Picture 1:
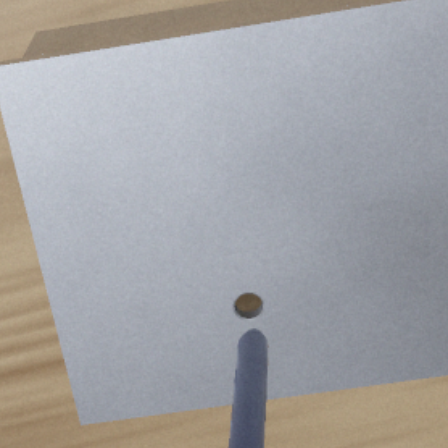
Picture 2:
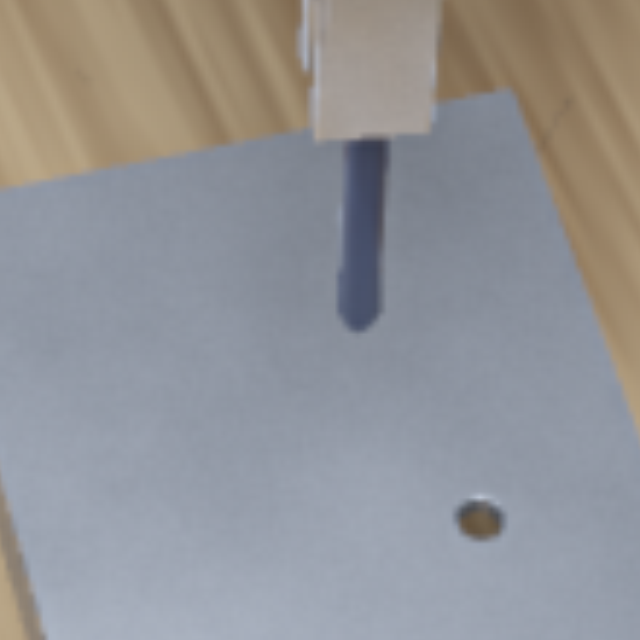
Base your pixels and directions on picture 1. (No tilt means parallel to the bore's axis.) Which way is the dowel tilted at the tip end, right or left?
Right
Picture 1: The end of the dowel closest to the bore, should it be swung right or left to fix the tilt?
It should be swung left.
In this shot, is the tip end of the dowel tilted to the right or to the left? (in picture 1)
It's tilted to the right.
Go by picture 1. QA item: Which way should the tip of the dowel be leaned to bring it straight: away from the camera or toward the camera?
The tip should be leaned 1.7° toward the camera.
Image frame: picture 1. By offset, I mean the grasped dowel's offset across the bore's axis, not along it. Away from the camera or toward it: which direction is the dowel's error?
Toward the camera.
